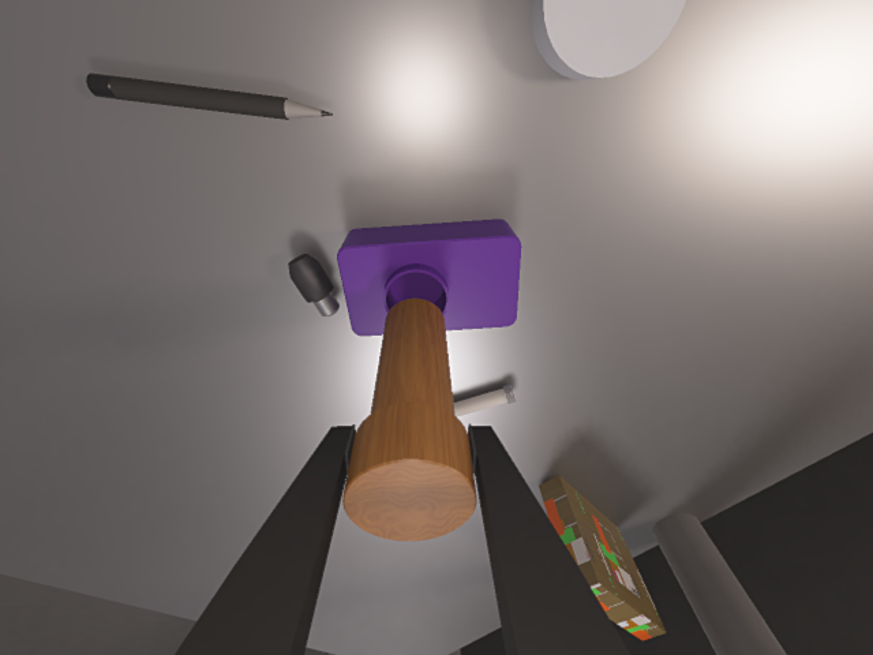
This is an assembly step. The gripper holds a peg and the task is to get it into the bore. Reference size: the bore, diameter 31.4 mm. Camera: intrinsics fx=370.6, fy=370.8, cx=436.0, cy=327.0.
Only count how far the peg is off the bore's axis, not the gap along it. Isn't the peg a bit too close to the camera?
No

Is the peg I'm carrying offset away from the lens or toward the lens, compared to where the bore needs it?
It's offset away from the lens.

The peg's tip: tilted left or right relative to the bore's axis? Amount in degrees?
0°

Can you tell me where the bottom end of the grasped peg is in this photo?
[415, 325]

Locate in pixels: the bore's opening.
[416, 300]

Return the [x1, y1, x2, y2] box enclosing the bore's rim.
[386, 272, 446, 326]

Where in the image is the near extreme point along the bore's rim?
[417, 272]

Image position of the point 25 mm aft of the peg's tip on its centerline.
[414, 353]

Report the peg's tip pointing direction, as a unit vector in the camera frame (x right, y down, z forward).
[-0.03, -0.52, 0.85]

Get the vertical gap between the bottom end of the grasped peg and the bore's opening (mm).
7

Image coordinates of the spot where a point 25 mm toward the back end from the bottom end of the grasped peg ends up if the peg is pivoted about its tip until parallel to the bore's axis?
[414, 353]

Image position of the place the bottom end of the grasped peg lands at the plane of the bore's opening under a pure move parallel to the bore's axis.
[415, 318]

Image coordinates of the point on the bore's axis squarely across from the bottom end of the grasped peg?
[416, 307]
